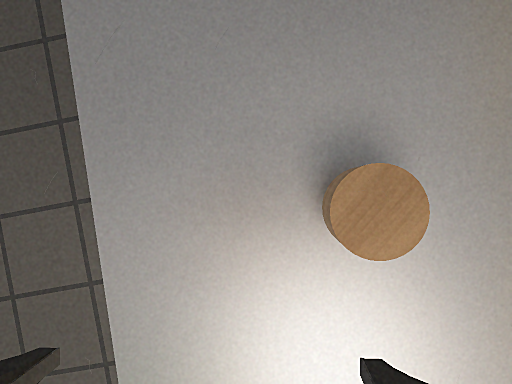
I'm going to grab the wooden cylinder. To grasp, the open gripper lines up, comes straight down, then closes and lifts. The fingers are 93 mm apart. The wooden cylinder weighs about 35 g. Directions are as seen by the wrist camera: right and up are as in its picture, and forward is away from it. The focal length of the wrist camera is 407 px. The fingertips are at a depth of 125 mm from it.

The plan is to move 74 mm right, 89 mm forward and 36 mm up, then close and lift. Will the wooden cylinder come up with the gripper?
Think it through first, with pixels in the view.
Open fingertips: (278, 220) and (457, 223)
Their height above the table: 11 mm
Way in: clear.
The fingers overlap it by 24 mm from their tips.
Width at the pads: 44 mm
Once gripped, the pads press on it about 10° from head-on.
Weight: about 35 g
Center of mass: (371, 209), 7 mm horizontally from the middle of where it's gripped
The pads can hold that.
Answer: Yes

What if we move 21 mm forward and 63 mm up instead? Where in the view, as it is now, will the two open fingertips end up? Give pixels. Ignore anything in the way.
(88, 159) and (344, 160)
